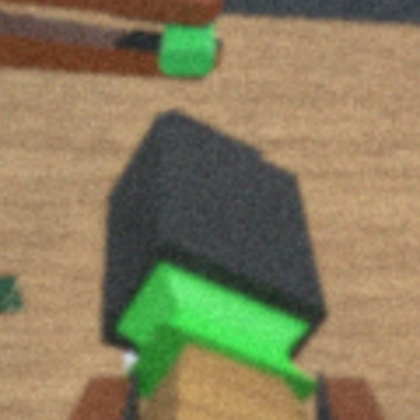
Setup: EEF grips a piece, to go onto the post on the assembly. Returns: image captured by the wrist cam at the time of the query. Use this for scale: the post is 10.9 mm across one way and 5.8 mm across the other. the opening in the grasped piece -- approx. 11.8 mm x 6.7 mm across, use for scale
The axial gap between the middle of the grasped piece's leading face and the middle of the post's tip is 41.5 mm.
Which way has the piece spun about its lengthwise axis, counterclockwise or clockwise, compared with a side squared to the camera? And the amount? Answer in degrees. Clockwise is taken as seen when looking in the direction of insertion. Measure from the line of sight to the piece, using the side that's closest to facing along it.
clockwise, 33 deg
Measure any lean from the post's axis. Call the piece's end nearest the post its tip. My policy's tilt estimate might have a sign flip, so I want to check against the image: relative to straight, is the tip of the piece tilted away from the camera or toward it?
The tip is tilted toward the camera.
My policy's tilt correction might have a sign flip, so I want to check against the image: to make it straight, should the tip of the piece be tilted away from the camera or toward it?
The tip should be tilted away from the camera.
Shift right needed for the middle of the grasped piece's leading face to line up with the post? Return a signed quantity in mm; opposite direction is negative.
-3.6
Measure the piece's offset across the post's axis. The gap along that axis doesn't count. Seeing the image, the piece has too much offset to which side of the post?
The right
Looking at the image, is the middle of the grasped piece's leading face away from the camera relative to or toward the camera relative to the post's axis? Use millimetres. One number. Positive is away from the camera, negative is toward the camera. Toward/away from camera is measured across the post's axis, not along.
0.1
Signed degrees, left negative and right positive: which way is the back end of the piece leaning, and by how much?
+4°
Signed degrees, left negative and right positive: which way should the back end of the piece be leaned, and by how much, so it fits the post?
-4°
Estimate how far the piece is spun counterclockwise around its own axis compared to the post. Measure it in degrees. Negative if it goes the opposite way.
-30
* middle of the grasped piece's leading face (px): (199, 157)
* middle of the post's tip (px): (186, 62)
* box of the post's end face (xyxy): [159, 48, 213, 76]
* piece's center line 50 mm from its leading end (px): (216, 359)
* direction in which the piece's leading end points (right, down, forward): [-0.07, -0.57, 0.82]
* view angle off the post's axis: 21 deg
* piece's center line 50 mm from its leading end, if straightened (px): (190, 337)
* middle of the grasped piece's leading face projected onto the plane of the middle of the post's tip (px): (205, 64)
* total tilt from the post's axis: 6 deg
